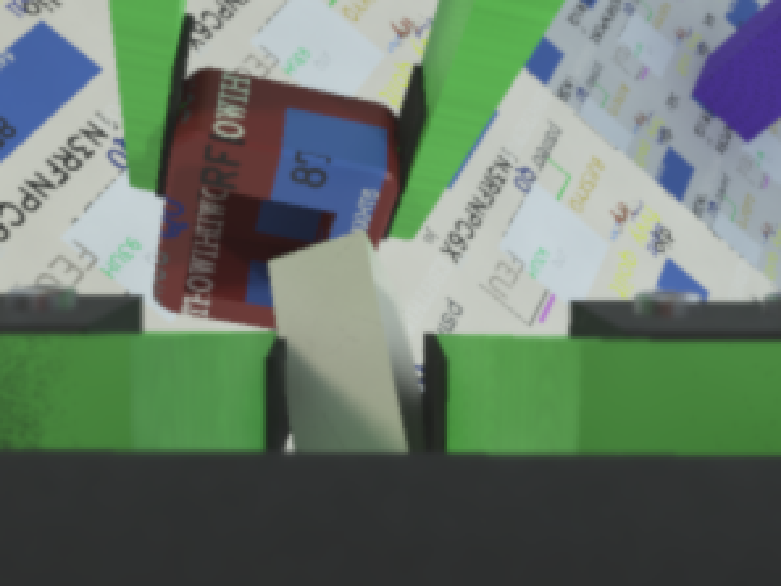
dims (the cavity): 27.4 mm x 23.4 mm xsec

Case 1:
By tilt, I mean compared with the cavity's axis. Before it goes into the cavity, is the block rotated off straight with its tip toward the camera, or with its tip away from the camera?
It's rotated with its tip toward the camera.
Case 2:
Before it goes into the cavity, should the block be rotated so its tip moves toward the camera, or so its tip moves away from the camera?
It should be rotated so its tip moves away from the camera.
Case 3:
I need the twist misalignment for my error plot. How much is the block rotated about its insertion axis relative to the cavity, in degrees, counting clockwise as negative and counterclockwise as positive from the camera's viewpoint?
33°
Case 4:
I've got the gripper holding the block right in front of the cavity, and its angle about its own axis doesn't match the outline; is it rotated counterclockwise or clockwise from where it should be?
It's rotated 33° counterclockwise from where it should be.
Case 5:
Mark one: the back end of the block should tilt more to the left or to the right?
left
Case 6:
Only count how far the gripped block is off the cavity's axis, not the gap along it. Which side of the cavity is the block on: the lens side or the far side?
the lens side
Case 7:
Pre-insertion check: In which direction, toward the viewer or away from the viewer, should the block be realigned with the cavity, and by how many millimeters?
Away from the viewer, 14.3 mm
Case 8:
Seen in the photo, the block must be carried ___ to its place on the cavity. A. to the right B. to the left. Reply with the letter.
B
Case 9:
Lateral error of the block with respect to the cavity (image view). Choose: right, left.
Right
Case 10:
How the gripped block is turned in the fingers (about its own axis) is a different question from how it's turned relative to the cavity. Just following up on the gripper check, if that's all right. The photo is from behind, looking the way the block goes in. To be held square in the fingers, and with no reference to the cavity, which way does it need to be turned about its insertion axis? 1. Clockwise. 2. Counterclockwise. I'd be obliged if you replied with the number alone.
1
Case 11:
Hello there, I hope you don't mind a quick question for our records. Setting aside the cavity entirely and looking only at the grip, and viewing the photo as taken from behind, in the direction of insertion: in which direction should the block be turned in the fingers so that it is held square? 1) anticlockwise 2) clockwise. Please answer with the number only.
2
